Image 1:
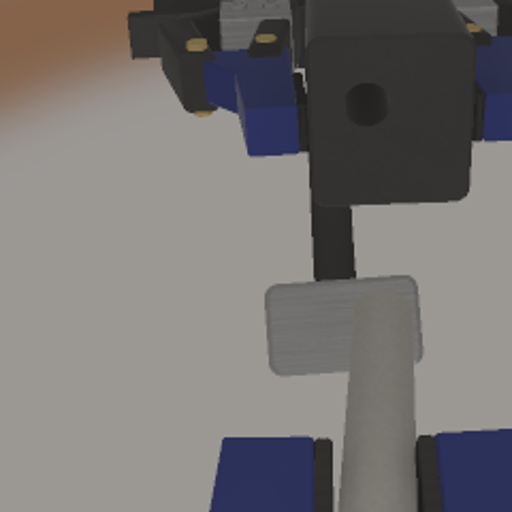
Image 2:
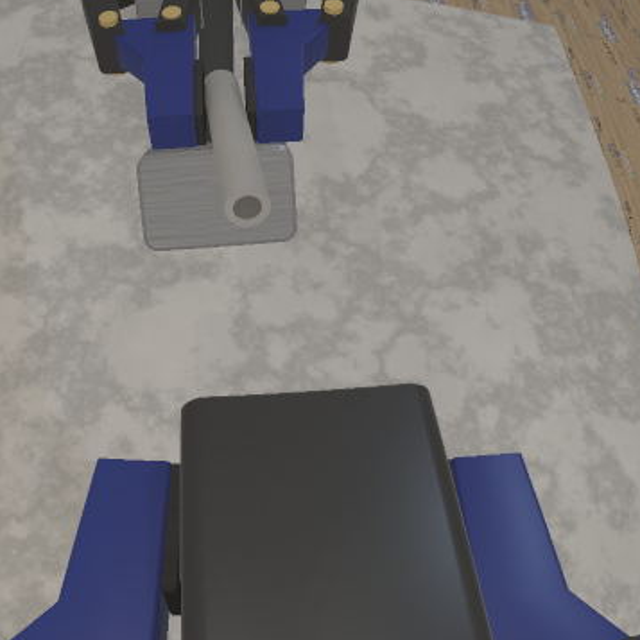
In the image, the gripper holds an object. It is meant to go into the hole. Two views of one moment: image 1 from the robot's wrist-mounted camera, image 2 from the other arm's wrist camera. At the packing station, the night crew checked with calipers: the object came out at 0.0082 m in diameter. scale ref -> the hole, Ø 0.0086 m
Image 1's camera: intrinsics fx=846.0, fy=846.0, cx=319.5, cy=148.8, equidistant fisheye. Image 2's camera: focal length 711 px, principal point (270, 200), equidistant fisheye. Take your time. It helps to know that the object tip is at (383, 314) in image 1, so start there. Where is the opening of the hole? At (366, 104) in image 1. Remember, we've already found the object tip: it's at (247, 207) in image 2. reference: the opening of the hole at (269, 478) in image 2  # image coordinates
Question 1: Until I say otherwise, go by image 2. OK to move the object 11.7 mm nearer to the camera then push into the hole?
Not yet. That move goes the wrong way. Swing the object's back end 5° to the right and 2° nearer to the camera, pivoting on its tip. Shift the object 11.7 mm further from the camera. Then slide it straight in.
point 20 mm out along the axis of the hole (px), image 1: (374, 153)
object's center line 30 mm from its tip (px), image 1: (379, 466)
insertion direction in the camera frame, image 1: [-0.01, -0.44, 0.90]
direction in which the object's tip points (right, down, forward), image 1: [0.08, -0.40, 0.91]
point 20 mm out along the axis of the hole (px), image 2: (260, 369)
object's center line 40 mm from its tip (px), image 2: (224, 103)
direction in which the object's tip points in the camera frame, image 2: [0.16, 0.57, -0.81]
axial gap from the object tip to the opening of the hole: 46.8 mm
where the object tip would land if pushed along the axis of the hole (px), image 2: (265, 434)
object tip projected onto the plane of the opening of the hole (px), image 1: (364, 162)
